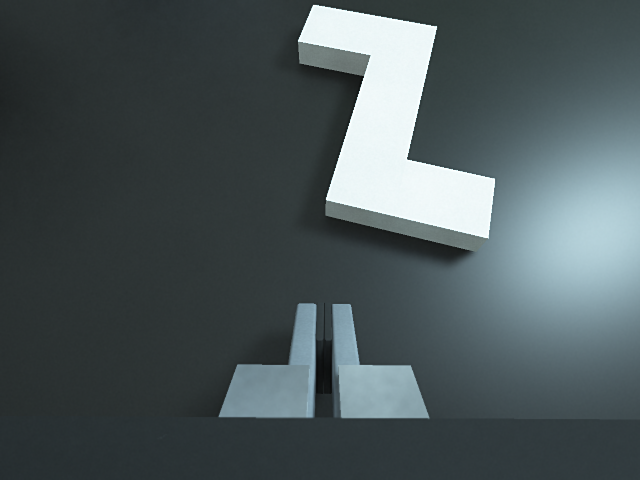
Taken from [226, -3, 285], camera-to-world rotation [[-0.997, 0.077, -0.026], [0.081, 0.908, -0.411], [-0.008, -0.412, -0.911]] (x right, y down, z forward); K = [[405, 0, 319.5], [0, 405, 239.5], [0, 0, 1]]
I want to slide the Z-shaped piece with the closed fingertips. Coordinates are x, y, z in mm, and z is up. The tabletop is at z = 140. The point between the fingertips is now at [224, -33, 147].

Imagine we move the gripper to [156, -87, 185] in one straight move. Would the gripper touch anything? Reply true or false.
false
